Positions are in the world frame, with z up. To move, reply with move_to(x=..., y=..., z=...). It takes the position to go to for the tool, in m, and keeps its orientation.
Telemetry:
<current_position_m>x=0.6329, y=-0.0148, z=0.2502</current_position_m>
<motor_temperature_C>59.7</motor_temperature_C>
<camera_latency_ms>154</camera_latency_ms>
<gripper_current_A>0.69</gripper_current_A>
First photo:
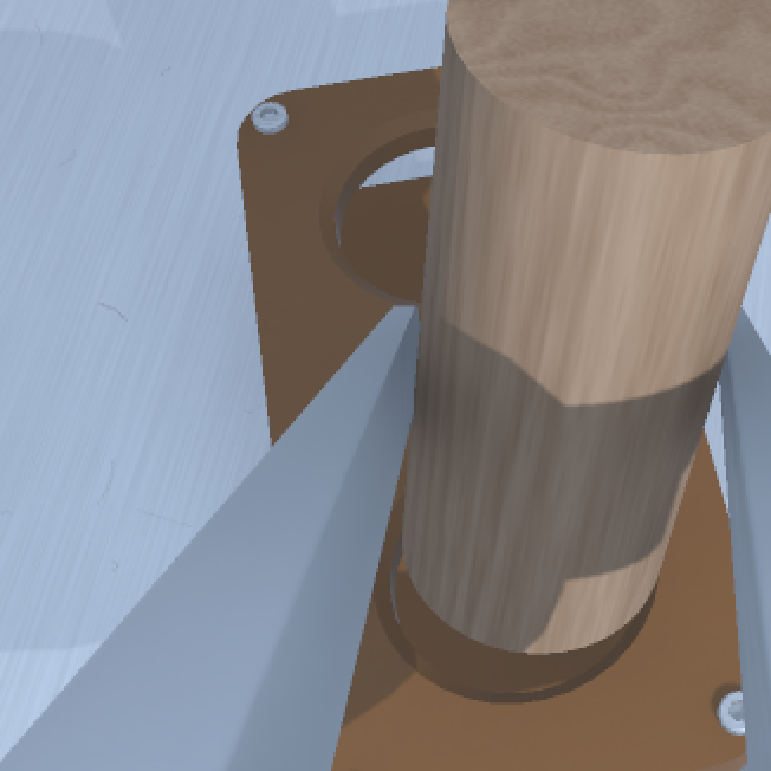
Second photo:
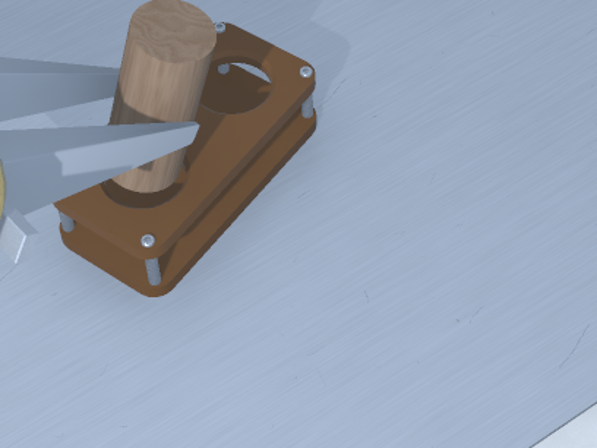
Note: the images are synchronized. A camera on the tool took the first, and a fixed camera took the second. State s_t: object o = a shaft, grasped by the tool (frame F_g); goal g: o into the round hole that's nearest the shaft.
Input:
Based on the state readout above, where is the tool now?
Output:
x=0.6329, y=-0.0148, z=0.2502

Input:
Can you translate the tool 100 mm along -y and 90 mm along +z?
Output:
move_to(x=0.6329, y=-0.1148, z=0.3402)
